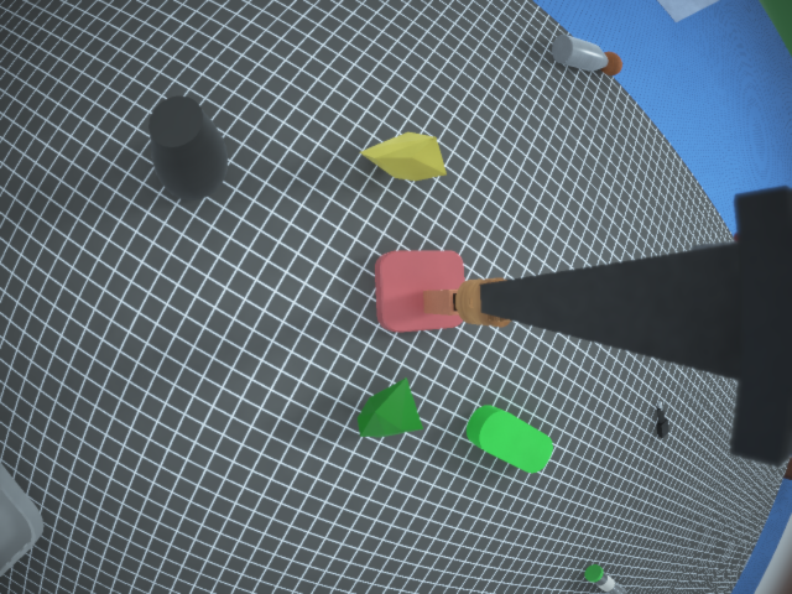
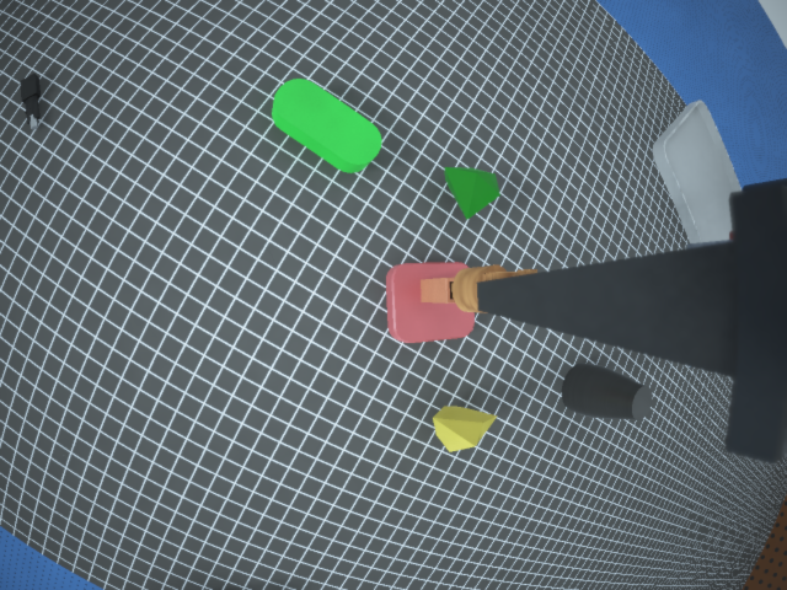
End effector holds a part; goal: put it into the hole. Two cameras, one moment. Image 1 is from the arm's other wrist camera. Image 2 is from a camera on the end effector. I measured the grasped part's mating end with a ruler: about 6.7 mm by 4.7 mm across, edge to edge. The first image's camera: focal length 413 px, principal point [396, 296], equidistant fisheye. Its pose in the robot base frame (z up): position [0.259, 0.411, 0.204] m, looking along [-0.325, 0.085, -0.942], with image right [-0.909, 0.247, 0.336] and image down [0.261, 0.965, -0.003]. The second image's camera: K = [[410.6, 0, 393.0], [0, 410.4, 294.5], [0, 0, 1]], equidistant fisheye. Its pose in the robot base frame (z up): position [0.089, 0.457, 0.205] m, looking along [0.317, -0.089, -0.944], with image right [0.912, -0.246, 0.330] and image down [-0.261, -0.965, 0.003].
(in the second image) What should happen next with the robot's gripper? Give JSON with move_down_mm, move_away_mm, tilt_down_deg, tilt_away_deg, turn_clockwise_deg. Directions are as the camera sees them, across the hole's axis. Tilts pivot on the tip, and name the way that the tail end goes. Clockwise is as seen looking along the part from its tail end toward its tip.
{"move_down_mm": -0.1, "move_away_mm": 0.0, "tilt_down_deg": 0, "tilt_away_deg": 0, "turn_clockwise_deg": 0}
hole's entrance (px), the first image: [459, 301]
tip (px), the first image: [459, 301]
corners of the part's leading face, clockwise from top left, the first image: [454, 294], [464, 293], [464, 308], [455, 309]
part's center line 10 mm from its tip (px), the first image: [470, 301]
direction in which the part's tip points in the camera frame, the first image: [-0.33, 0.00, 0.94]
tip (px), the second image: [456, 290]
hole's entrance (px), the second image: [455, 290]
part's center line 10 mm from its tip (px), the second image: [467, 290]
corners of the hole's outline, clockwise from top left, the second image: [449, 281], [460, 281], [461, 298], [450, 298]
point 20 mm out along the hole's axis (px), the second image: [478, 289]
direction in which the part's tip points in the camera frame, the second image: [-0.33, 0.00, 0.94]
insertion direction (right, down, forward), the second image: [-0.33, 0.00, 0.94]
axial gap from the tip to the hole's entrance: 0.07 cm
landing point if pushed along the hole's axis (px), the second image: [455, 290]
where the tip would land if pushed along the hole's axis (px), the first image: [459, 301]
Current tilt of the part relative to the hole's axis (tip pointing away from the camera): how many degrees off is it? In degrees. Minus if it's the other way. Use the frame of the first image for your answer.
+0.2
